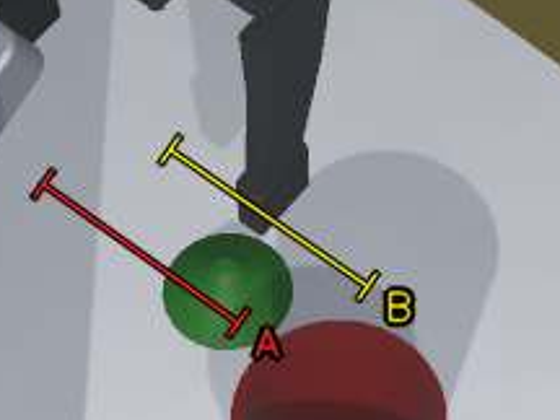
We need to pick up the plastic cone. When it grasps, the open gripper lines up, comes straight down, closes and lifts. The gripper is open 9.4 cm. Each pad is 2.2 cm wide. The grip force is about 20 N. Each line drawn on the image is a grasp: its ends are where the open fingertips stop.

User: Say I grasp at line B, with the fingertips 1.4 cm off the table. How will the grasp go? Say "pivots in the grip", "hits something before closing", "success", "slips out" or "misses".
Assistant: misses
